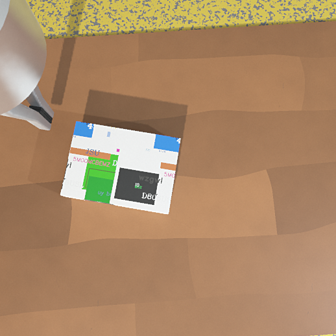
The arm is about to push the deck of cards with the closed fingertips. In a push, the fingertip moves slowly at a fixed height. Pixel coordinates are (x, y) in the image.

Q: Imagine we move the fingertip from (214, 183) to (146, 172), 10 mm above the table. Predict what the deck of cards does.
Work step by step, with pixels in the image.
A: In the image, it goes mostly left.
The center of mass is at (122, 168).
The push's line passes through the center of mass.
Pushing left, through the center of mass, slides it with almost no turn.
Answer: It slides along with almost no turn.
